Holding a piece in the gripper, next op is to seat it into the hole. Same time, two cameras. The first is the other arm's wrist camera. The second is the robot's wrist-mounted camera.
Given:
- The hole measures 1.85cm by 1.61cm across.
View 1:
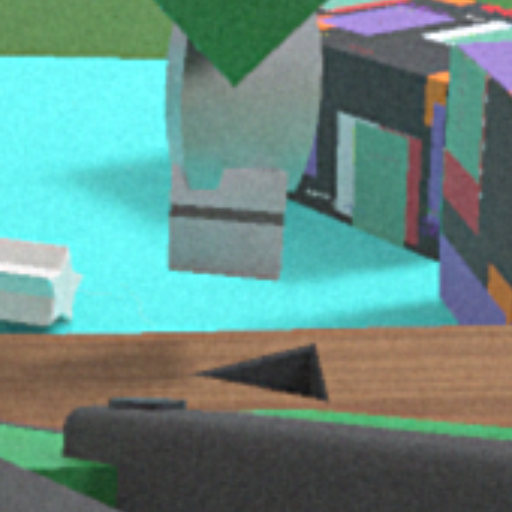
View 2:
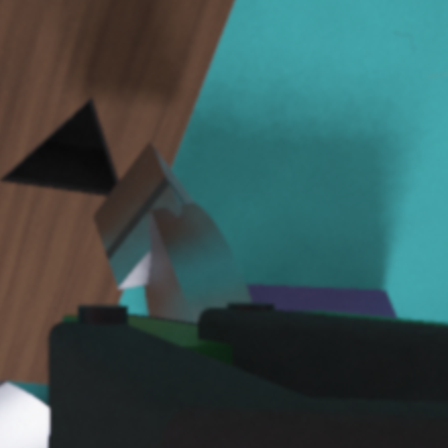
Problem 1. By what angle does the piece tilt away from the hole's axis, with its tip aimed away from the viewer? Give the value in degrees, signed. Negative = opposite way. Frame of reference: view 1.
-10
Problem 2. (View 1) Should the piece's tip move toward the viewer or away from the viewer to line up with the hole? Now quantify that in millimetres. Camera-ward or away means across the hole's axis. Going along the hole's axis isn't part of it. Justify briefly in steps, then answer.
View 1: tip at [230, 271], hole at [278, 372]
View 2: tip at [145, 184], hole at [72, 160]
Let g be the gap along the axis, d the offset away from view 1's camera, and s the offset to the right in view 1
s ≈ -6.7 mm
In view 1 it looks 13.9 mm out along the axis: 0.92 g + 0.39 d + 0.01 s = 13.9
In view 2 it looks 9.9 mm across the axis (right is positive): 0.9 d - 0.43 s = 9.9
Solving: g = 11.9 mm, d = 7.8 mm
Final answer: Toward, 7.8 mm
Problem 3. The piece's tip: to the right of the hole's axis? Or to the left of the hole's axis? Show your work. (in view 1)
Tip at [230, 271], hole at [278, 372]
Gap along the axis ≈ 11.8 mm
Pushed straight in, it lands at [229, 350]
Its miss has a component of 48.5 px to the left
Scale that way ≈ 7.27 px/mm
Offset = 48.5 / 7.27 = 6.7 mm
Final answer: Left
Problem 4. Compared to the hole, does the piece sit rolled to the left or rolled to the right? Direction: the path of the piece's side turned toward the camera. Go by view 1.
Right
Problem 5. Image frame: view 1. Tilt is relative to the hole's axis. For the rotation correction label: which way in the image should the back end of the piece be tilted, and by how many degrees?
Left, 3°
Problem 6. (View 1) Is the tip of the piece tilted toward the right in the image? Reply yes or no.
no
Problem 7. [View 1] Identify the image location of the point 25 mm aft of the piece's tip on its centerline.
[242, 87]
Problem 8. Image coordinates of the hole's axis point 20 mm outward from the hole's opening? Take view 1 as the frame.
[280, 232]
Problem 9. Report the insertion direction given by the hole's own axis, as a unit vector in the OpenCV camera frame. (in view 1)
[0.04, 0.91, 0.41]
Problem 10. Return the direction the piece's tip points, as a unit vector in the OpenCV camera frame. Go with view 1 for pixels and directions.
[-0.04, 0.97, 0.26]
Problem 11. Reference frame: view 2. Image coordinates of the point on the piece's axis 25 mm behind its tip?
[197, 314]
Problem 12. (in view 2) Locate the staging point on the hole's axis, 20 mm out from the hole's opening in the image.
[86, 246]
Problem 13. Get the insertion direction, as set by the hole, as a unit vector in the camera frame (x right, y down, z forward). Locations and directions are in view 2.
[-0.15, -0.71, 0.69]
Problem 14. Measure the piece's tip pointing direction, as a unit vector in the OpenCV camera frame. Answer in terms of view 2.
[-0.29, -0.76, 0.58]
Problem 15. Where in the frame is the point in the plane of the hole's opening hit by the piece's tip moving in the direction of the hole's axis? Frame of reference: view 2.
[133, 136]
